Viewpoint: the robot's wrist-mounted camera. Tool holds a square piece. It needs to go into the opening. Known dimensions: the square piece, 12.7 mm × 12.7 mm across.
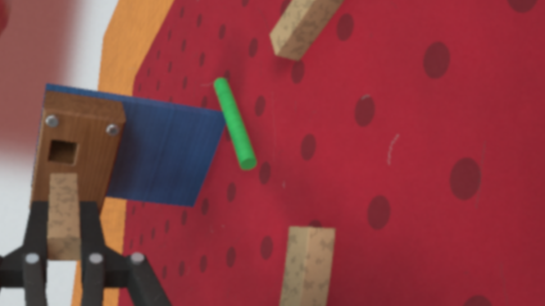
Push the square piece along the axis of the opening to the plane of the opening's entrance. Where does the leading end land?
[64, 158]

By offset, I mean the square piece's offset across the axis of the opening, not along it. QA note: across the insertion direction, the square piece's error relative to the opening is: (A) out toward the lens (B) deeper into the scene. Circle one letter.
B

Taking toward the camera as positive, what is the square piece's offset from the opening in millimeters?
-4 mm

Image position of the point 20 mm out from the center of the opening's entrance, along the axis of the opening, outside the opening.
[62, 175]

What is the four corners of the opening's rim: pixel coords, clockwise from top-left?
[51, 139], [78, 143], [73, 165], [48, 161]

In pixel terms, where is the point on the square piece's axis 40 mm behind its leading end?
[64, 240]

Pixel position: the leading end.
[64, 184]

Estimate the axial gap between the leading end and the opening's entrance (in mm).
22 mm
